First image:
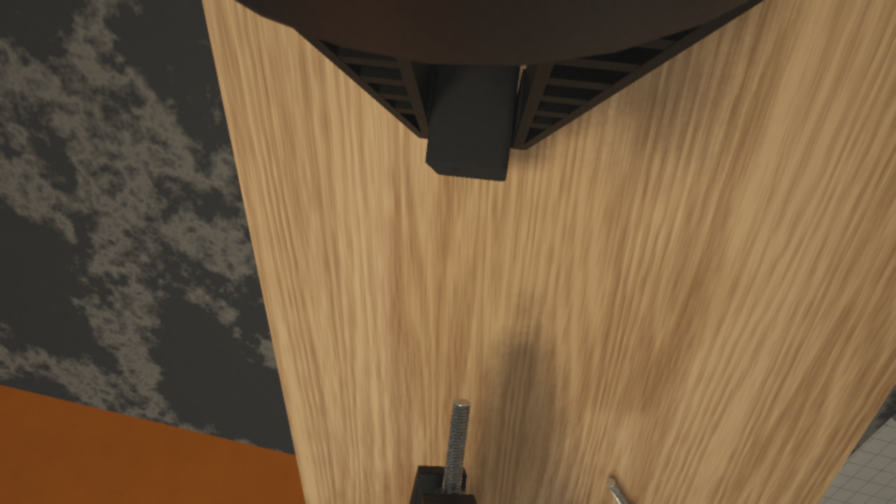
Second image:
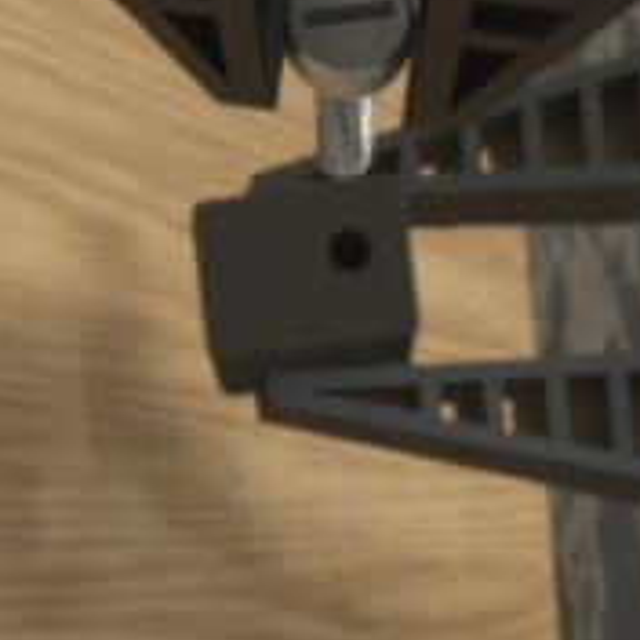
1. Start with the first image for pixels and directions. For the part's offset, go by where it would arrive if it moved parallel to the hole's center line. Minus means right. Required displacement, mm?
7.3 mm

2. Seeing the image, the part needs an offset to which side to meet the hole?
The left

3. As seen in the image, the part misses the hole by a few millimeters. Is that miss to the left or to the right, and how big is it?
To the right, 7.3 mm

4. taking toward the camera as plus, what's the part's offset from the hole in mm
-1.8 mm
